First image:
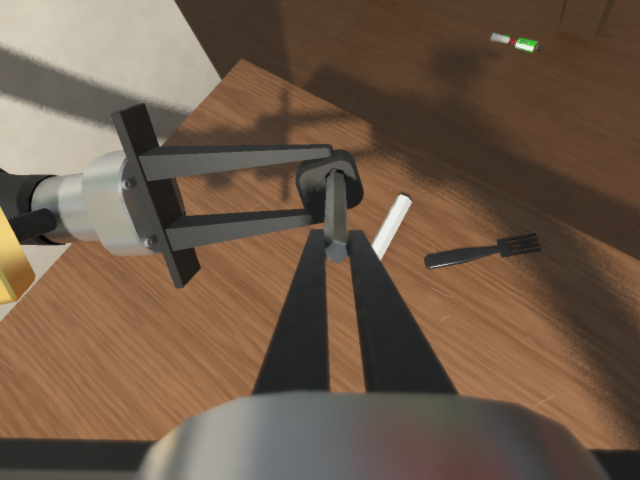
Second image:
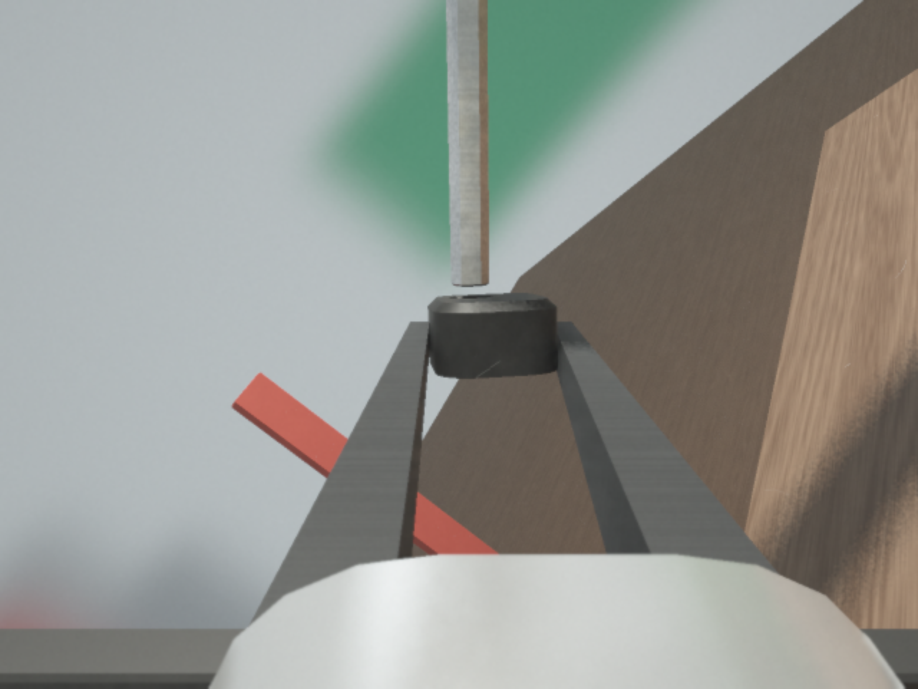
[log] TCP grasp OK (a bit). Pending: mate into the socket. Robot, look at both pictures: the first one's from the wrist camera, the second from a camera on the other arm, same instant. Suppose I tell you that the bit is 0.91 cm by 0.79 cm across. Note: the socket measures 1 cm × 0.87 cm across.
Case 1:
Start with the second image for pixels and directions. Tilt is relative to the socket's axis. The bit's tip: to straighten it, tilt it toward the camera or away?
Toward, by 2°.
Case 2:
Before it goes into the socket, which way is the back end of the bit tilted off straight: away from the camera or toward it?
The back end is tilted 2° toward the camera.
